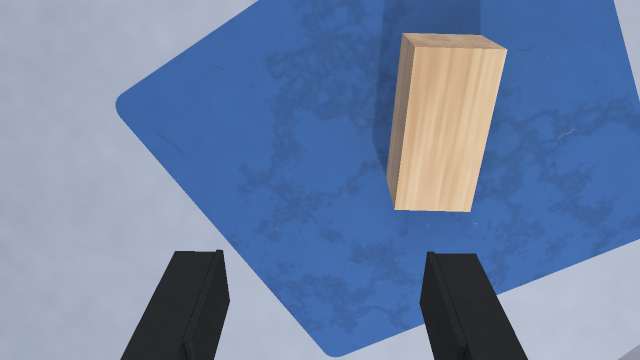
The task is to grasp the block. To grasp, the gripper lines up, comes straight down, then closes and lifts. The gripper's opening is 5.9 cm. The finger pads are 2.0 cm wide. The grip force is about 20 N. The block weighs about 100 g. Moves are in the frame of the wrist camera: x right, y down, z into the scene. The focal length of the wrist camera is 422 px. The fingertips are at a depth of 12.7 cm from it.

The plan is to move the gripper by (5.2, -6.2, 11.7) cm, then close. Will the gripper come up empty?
Yes

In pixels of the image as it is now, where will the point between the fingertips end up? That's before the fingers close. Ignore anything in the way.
(412, 123)
